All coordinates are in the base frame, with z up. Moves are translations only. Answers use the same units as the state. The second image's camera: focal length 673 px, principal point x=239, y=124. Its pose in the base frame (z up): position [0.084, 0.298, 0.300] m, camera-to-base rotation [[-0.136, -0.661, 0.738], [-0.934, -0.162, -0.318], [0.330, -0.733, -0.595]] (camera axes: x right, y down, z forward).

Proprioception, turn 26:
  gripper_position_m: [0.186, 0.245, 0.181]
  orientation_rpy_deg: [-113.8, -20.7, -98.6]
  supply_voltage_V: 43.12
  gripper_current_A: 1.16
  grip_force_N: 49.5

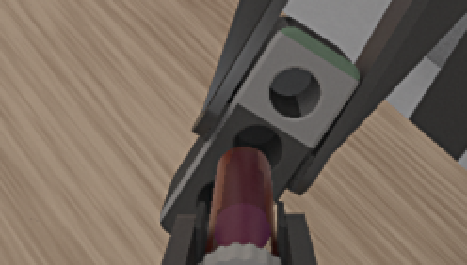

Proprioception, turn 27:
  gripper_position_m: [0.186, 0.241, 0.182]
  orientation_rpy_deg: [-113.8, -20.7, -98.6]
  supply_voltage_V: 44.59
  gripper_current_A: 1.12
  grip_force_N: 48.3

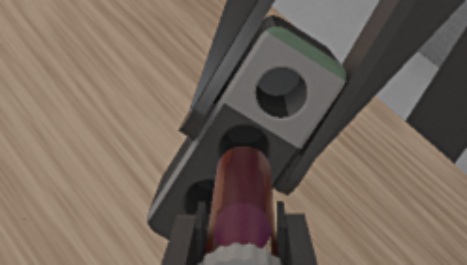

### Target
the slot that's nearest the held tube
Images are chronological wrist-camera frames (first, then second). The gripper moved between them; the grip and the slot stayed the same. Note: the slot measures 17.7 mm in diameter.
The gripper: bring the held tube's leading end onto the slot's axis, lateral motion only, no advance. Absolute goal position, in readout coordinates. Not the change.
[0.186, 0.241, 0.182]
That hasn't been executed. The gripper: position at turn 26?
[0.186, 0.245, 0.181]
